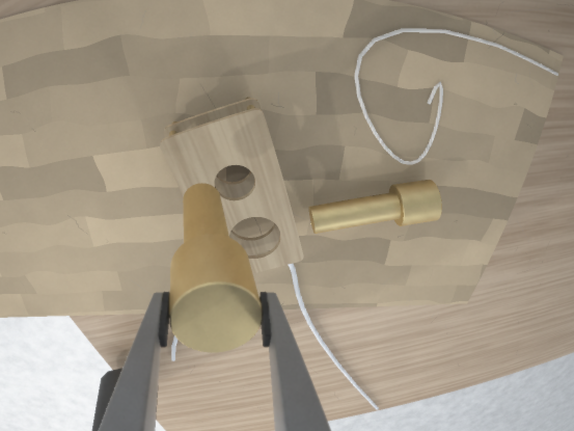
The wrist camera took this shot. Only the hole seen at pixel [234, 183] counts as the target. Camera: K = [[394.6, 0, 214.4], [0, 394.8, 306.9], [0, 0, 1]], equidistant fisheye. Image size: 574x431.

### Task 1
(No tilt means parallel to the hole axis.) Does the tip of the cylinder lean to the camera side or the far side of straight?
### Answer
It leans to the far side, by 6°.
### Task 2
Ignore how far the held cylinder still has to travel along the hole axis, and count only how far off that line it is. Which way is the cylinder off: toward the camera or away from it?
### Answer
Toward the camera, 5.0 mm.
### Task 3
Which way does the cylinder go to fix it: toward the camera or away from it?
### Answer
Away from the camera, 5.0 mm.
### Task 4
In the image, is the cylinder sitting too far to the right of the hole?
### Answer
No
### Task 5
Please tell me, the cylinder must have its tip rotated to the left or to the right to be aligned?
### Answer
To the right.
